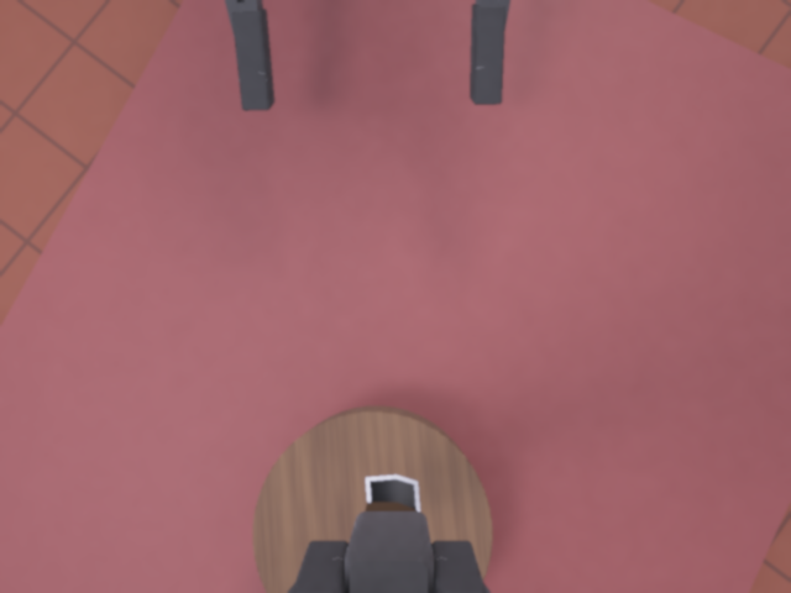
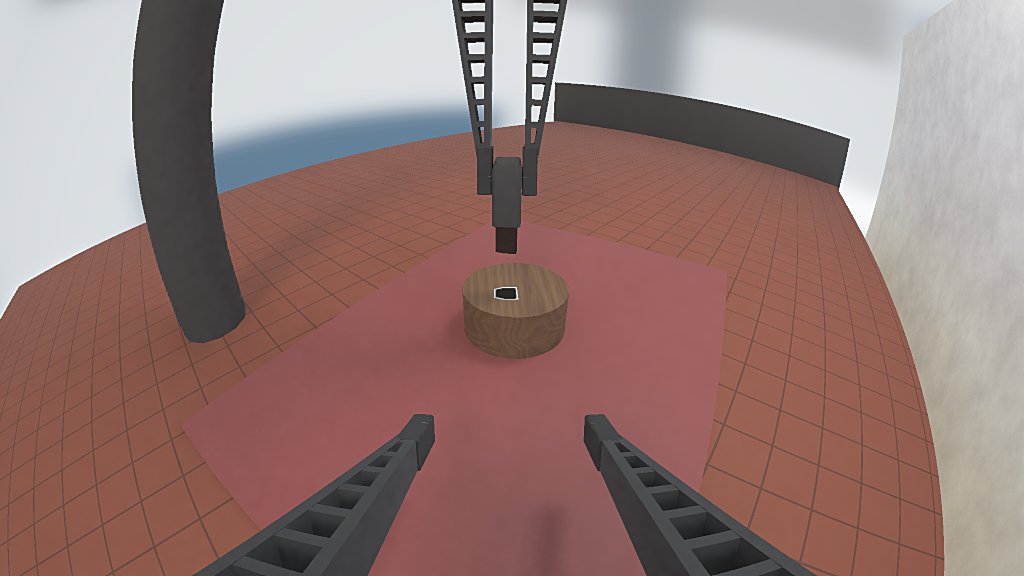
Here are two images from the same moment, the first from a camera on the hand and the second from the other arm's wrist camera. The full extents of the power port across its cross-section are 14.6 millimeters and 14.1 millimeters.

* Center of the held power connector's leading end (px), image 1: (392, 528)
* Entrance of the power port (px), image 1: (393, 502)
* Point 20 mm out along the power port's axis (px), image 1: (392, 515)
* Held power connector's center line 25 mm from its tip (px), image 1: (391, 552)
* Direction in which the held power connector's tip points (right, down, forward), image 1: [0.01, 0.10, 1.00]
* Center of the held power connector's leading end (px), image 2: (506, 249)
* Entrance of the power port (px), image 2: (505, 293)
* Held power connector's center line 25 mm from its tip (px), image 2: (506, 212)
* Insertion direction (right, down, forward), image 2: [-0.02, 0.86, 0.51]
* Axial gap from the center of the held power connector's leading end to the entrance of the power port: 32.9 mm
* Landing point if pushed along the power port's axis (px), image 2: (505, 292)
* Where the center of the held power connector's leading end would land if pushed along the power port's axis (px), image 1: (393, 504)
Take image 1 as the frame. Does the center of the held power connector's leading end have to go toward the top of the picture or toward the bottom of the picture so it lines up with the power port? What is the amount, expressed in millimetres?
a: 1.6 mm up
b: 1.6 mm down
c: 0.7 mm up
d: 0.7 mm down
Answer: c
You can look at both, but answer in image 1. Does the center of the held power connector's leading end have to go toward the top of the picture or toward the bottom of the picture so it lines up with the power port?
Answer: Up
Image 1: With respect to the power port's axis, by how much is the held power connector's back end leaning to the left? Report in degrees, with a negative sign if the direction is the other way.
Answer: 0
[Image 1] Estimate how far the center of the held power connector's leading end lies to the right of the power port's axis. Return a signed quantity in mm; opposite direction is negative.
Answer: 0.0
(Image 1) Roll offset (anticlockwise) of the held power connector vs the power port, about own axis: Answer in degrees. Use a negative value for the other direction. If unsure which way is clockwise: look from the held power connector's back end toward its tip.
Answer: -5
